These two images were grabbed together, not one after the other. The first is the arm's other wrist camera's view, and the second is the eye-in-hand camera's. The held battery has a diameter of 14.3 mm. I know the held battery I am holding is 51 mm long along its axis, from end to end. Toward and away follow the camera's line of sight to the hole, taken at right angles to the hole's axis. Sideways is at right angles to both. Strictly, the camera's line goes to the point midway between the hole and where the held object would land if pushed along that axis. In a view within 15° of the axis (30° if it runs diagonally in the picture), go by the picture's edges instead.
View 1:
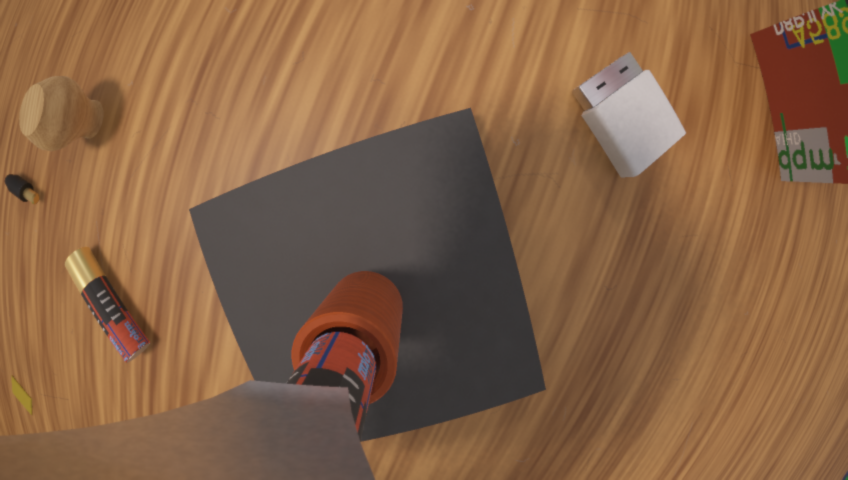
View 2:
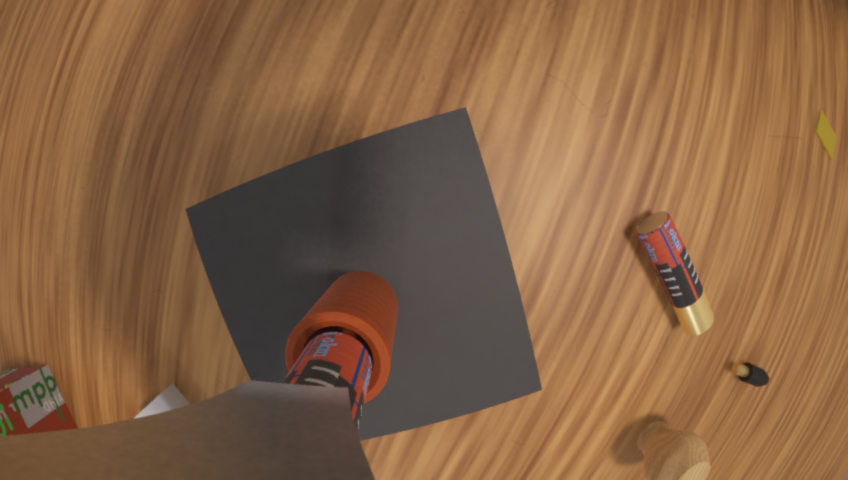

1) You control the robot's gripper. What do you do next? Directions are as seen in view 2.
It's lined up and straight, so push it straight in.
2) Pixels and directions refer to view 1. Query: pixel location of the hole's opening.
(342, 363)
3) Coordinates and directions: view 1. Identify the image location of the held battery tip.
(341, 363)
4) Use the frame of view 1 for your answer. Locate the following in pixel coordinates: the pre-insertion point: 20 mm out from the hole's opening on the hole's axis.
(320, 418)
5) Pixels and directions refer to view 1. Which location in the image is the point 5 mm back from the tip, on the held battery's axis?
(336, 375)
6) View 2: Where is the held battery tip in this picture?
(337, 363)
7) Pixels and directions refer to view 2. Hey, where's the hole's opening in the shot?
(335, 363)
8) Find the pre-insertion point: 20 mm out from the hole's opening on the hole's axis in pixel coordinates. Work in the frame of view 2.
(312, 417)
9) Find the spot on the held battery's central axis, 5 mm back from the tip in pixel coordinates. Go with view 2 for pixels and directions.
(332, 374)
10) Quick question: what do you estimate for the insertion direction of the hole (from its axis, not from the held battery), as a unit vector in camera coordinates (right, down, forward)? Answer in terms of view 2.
[-0.02, -0.15, 0.99]
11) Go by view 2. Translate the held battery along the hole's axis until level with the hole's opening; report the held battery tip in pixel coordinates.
(337, 363)
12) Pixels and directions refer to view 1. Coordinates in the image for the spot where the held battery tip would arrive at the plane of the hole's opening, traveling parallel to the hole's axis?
(341, 363)
